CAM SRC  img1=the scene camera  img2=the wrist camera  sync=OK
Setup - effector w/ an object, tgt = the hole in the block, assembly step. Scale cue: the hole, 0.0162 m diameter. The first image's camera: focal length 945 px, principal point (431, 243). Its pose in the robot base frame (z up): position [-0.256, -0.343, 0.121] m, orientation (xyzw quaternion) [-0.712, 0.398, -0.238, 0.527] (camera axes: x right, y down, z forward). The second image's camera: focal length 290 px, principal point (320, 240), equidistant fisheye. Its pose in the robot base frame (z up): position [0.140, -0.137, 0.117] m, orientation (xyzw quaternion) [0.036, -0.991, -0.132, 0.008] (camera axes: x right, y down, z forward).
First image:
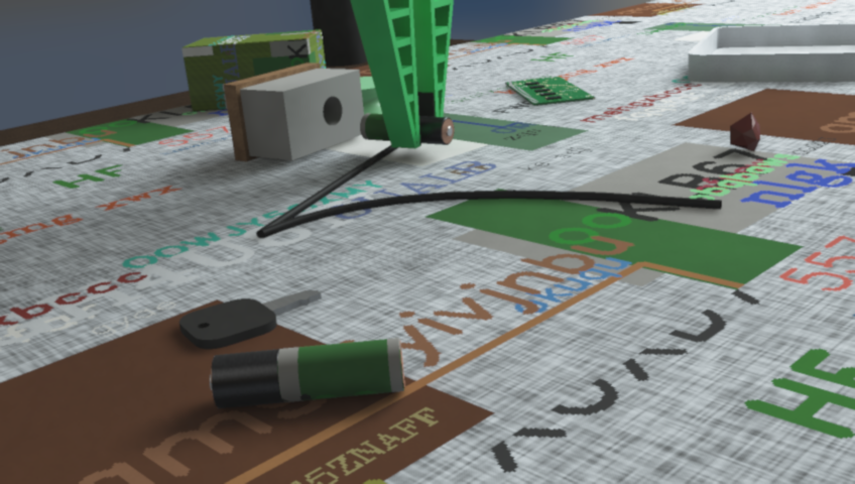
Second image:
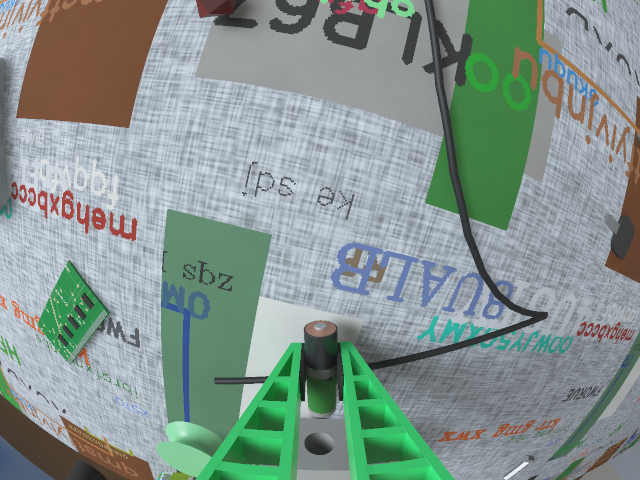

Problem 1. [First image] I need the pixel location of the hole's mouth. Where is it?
(332, 111)
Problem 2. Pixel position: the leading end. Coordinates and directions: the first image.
(366, 126)
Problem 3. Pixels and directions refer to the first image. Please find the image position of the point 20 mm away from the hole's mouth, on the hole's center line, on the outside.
(360, 112)
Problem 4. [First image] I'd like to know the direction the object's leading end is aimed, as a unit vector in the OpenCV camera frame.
[-0.87, -0.11, 0.49]
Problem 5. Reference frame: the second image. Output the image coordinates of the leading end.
(322, 408)
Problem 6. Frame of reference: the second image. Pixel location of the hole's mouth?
(319, 443)
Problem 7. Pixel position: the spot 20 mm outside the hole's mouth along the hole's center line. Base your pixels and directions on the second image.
(322, 422)
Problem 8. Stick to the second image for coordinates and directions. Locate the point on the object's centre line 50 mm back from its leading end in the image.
(320, 328)
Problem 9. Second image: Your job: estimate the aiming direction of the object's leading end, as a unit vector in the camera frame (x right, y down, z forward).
[0.02, 0.97, 0.25]
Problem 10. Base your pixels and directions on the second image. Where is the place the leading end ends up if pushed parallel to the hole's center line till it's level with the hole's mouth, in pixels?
(318, 433)
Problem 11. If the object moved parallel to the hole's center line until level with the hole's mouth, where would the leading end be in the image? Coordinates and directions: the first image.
(334, 124)
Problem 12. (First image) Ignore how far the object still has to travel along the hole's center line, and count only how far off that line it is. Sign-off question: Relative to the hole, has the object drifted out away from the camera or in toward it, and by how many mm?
Out away from the camera, 2.0 mm
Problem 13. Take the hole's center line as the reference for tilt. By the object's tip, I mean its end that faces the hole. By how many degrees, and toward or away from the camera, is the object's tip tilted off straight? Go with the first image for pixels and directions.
5 degrees, toward the camera.
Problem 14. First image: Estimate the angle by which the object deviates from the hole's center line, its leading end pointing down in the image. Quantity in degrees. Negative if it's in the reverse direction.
1
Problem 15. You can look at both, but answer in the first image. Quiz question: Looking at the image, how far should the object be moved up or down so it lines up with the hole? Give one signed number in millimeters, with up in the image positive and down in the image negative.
+7.0 mm
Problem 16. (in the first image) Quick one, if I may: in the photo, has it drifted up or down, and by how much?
Down, 7.0 mm
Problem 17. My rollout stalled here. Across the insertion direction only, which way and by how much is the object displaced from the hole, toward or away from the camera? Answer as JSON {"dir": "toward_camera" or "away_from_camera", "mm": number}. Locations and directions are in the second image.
{"dir": "away_from_camera", "mm": 7.2}
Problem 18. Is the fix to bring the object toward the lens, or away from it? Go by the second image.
Toward the lens, 7.2 mm.
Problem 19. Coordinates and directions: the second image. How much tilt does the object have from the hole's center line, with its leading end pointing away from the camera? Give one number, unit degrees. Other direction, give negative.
0
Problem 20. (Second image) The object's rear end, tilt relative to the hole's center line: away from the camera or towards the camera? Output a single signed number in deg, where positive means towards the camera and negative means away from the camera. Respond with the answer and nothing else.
0
